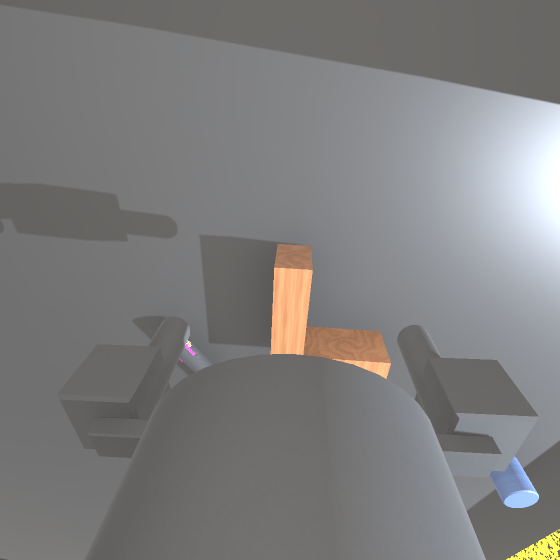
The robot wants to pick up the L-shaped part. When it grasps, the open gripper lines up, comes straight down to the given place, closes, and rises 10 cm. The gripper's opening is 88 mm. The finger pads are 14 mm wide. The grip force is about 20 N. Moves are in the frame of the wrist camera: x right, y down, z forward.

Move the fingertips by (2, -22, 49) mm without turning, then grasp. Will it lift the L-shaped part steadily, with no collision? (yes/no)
yes

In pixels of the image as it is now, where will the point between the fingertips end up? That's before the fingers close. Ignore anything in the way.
(292, 279)

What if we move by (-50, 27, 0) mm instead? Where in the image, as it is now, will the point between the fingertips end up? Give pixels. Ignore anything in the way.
(175, 394)

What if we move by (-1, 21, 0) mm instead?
(289, 380)

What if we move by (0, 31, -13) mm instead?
(293, 419)

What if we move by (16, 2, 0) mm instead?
(330, 335)
